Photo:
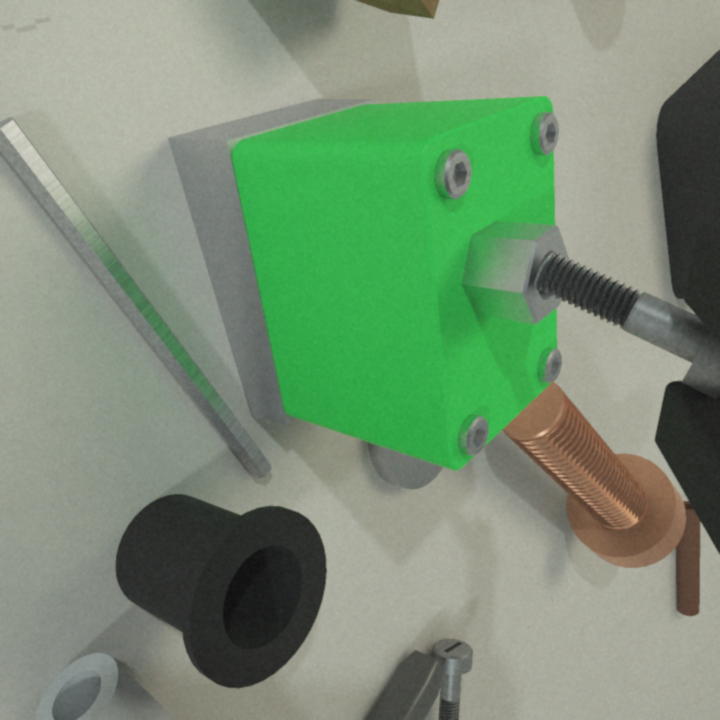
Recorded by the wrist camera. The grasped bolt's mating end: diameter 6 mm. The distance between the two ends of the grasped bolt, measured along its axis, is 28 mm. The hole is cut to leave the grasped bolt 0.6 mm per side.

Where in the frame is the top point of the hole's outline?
[552, 250]

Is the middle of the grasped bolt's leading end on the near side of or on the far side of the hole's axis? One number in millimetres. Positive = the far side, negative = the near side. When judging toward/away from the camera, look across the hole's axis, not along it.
-4.4

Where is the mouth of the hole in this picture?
[549, 275]

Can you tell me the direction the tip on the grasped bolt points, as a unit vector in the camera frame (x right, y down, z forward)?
[-0.80, -0.46, 0.37]

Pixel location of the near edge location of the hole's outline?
[538, 274]

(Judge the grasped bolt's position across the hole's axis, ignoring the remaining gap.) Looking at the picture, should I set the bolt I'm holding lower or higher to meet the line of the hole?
lower

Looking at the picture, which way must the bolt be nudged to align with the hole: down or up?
Down

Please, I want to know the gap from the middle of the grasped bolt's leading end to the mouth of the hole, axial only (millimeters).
1.1

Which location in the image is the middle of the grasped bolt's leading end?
[543, 269]

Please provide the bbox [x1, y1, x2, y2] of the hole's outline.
[537, 250, 560, 299]

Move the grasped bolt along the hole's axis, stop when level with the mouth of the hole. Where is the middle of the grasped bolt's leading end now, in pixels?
[536, 268]

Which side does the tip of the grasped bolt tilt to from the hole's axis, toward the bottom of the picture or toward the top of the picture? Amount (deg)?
17.8° up

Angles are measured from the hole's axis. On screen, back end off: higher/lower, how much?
Lower, 17.8°

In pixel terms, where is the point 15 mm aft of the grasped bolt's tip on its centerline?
[644, 316]

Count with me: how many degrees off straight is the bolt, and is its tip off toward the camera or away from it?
12.3 degrees, toward the camera.

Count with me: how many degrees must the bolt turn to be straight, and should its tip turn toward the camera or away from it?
12.3 degrees, away from the camera.
